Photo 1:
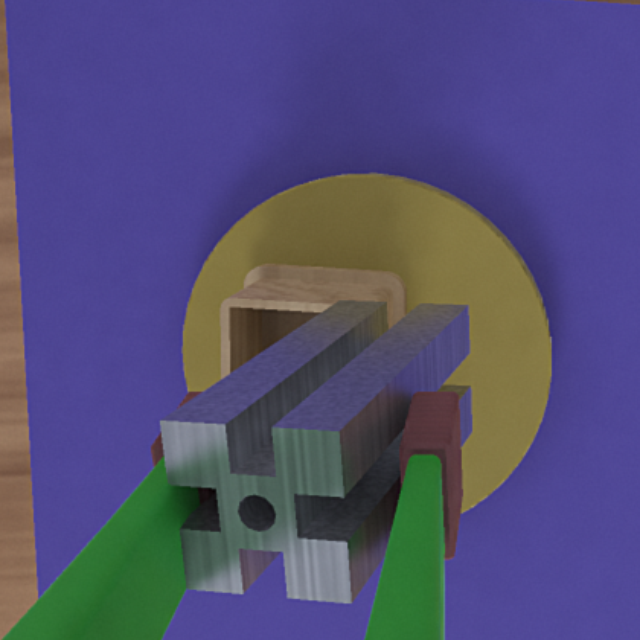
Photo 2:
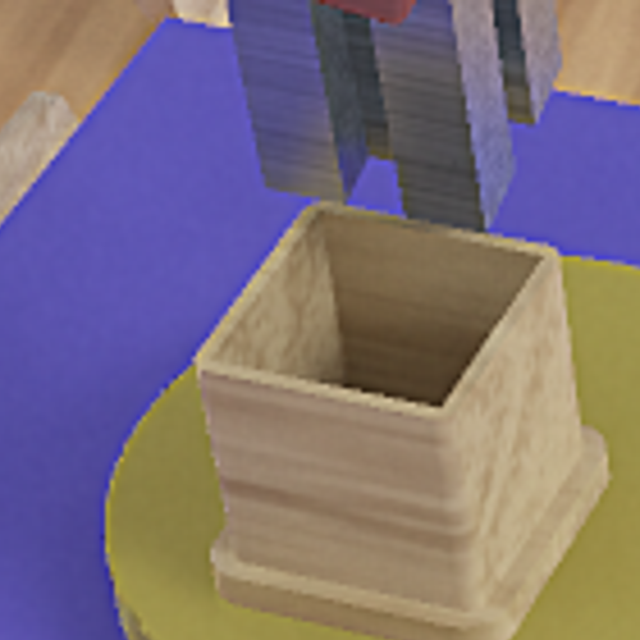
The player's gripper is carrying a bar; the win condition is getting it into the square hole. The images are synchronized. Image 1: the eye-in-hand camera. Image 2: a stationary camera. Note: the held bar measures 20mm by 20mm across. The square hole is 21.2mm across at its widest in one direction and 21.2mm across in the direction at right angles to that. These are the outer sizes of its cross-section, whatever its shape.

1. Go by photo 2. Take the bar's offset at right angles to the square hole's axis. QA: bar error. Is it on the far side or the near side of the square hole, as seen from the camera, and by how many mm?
Far side, 17 mm

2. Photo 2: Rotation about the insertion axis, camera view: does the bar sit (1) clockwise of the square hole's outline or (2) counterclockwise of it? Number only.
2

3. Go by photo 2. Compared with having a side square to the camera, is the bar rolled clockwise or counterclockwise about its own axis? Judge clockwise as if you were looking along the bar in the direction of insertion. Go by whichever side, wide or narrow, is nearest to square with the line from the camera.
clockwise

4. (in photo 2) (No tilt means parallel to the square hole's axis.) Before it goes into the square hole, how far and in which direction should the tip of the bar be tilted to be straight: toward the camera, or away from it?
11° toward the camera

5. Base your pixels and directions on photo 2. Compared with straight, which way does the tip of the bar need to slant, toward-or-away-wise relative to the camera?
Toward the camera
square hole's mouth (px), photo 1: (297, 377)
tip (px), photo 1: (406, 366)
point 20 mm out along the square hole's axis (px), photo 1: (266, 410)
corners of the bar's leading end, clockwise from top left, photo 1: (339, 299), (468, 304), (472, 431), (348, 424)
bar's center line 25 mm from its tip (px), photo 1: (349, 422)
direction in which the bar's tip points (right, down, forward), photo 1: [0.18, -0.32, 0.93]
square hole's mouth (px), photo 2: (378, 307)
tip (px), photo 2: (414, 125)
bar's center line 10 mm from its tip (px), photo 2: (400, 42)
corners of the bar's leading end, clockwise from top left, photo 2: (345, 20), (562, 64), (486, 234), (264, 188)
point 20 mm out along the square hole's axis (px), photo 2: (346, 109)
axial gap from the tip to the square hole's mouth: 5 mm
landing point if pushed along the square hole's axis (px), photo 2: (422, 175)
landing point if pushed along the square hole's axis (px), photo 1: (410, 358)

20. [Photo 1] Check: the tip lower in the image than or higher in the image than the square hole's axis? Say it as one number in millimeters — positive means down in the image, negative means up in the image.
-3

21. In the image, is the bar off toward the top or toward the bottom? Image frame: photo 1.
Top

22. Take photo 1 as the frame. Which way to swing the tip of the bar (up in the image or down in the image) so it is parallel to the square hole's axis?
down

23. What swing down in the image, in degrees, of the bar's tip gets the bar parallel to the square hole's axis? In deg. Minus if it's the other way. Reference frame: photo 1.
4

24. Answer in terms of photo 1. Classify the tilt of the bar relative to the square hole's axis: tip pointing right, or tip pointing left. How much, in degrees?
right, 10 degrees

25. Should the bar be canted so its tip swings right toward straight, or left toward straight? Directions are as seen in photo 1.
Left
